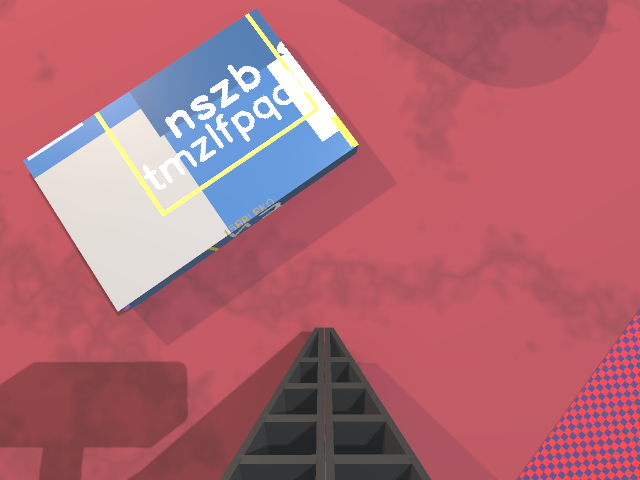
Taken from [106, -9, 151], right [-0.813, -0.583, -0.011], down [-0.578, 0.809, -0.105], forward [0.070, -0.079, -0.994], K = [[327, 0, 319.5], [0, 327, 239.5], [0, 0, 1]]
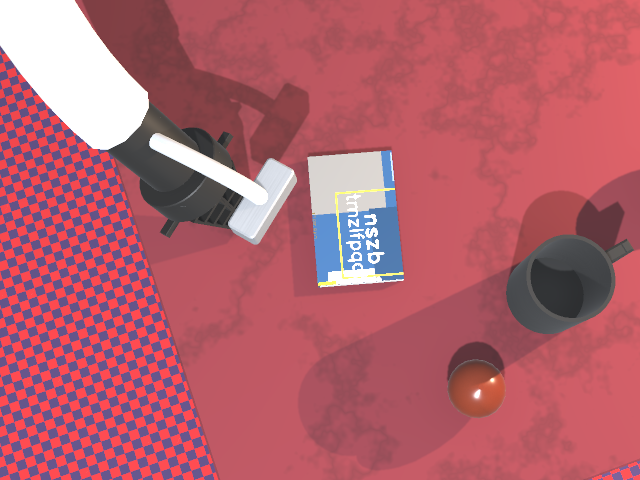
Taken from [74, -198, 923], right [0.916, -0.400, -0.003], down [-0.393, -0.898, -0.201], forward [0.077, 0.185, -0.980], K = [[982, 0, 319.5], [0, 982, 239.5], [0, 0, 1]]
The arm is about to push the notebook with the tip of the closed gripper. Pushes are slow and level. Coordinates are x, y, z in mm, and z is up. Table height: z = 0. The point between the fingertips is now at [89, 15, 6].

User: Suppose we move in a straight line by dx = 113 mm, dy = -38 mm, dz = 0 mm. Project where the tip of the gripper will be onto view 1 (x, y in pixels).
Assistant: [173, 127]

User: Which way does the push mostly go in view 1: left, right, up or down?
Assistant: up

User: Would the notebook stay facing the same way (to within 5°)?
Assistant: Yes.
